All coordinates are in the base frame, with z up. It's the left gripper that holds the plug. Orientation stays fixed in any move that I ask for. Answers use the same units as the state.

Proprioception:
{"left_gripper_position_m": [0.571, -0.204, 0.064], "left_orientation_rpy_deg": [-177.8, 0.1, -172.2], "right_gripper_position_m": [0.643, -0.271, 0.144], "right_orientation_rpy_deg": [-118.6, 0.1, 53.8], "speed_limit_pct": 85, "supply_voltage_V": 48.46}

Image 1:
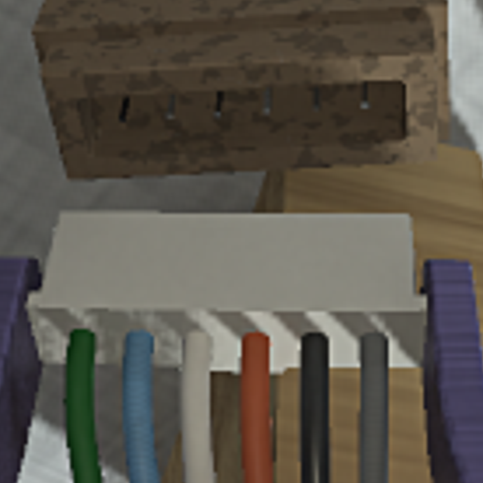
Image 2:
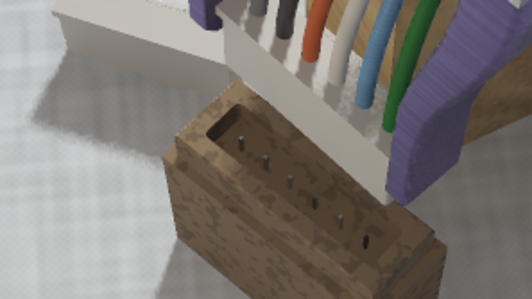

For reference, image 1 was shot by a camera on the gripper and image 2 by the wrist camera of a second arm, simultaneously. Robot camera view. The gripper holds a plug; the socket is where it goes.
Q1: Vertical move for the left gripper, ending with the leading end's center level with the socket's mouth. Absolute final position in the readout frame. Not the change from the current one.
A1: [0.571, -0.204, 0.047]
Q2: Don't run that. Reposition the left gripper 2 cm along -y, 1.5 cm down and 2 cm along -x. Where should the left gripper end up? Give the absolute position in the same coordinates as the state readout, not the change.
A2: [0.551, -0.224, 0.049]
